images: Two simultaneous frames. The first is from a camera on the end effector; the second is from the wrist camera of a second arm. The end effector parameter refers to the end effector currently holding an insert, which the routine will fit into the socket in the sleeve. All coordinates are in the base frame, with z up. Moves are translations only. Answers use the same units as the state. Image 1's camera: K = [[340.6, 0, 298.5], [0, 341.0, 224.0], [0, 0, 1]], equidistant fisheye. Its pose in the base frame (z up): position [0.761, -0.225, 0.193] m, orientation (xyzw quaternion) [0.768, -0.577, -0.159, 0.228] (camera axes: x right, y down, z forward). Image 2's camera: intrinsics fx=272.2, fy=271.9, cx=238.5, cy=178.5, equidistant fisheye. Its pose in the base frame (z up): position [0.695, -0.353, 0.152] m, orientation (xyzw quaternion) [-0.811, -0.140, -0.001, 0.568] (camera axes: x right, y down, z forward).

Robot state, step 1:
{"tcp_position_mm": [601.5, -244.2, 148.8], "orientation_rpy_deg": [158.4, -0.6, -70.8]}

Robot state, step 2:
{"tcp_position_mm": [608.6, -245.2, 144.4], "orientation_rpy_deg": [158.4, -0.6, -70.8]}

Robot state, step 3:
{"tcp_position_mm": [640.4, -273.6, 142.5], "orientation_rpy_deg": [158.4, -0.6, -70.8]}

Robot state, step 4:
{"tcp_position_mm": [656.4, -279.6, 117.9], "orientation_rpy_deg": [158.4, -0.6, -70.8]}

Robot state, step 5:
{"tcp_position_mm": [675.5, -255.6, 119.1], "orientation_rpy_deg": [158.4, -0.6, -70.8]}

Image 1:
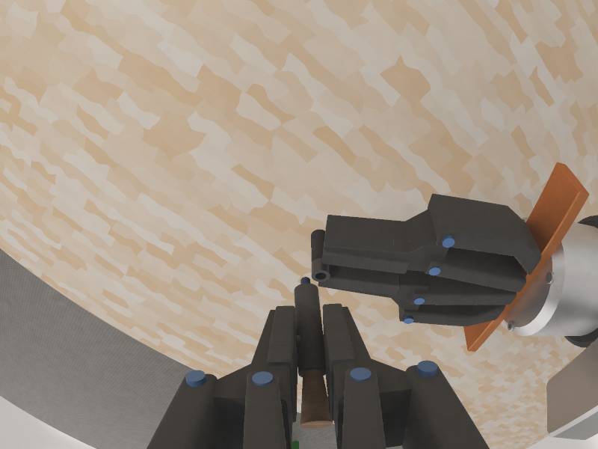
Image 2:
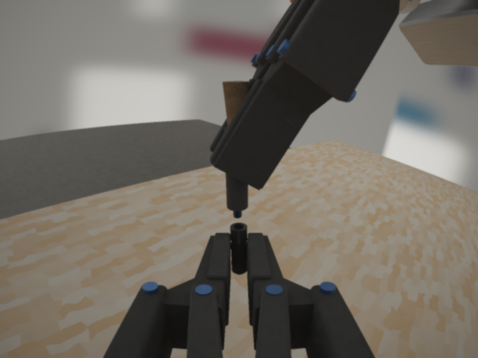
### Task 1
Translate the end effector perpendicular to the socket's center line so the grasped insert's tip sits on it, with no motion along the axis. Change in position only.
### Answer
[1.8, -5.6, 0.2]
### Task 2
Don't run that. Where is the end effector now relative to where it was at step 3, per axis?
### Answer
[35.1, 18.0, -23.4]
